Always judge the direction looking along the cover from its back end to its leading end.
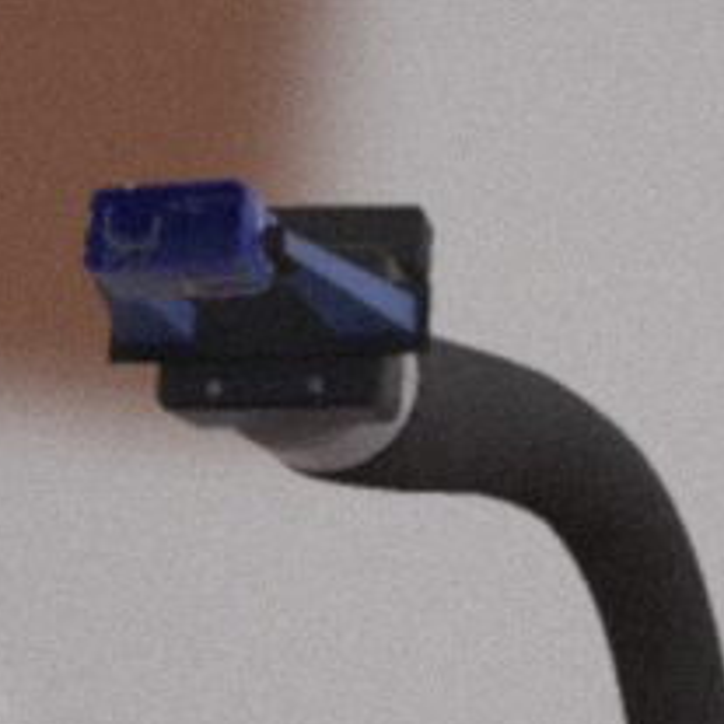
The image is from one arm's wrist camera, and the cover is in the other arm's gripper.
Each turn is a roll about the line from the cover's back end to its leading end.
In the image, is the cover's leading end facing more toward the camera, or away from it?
Toward
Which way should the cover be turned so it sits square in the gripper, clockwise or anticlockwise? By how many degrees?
0 degrees
